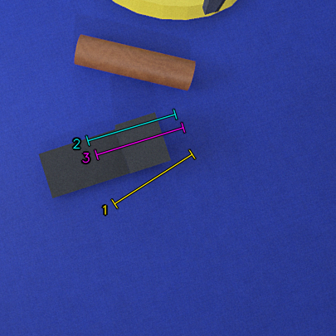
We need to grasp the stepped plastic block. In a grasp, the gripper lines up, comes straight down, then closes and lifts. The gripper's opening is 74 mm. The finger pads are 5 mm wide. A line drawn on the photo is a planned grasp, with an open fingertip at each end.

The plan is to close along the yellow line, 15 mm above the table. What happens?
The fingers miss it, and close on air.
